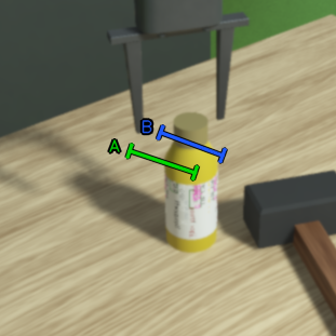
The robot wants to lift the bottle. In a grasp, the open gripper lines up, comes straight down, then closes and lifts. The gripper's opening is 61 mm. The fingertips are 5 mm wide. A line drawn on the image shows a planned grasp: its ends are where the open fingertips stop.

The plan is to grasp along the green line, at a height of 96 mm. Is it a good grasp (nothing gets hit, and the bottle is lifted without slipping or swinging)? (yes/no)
no
